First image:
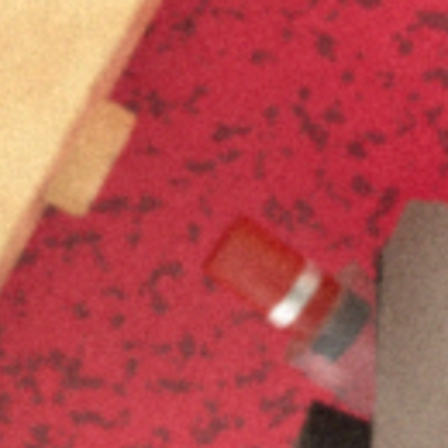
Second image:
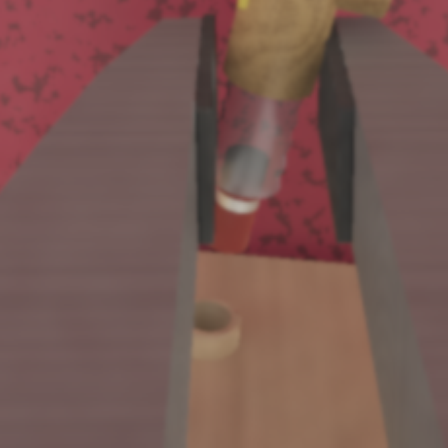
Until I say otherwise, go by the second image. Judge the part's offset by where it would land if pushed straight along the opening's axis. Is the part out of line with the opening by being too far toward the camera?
No

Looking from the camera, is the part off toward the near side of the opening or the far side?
Far side

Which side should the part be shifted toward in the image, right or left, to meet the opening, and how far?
Left, 1.3 mm

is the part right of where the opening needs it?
yes

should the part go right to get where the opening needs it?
no

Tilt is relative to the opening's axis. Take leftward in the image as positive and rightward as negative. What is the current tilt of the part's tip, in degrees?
7°

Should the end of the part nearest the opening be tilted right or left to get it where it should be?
right
